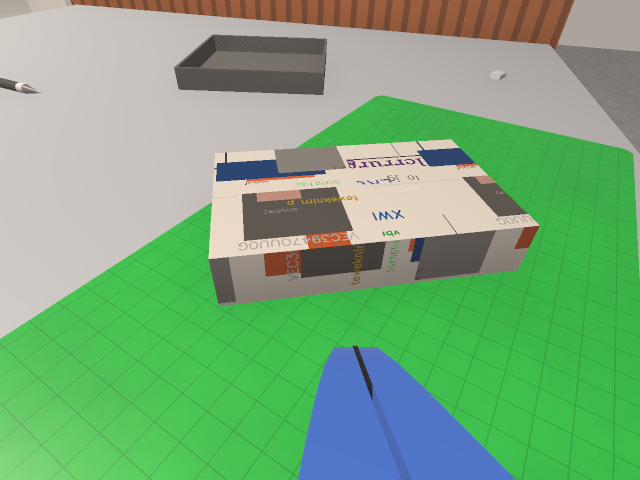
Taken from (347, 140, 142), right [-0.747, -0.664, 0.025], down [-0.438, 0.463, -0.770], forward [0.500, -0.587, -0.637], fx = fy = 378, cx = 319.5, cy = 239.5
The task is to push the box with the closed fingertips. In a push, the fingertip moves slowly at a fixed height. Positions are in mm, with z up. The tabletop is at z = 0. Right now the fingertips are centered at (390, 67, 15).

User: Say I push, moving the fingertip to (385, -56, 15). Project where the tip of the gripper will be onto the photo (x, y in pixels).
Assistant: (492, 223)

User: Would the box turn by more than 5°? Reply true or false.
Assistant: true

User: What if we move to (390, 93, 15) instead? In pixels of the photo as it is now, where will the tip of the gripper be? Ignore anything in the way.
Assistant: (309, 406)

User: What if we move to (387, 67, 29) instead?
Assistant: (364, 340)
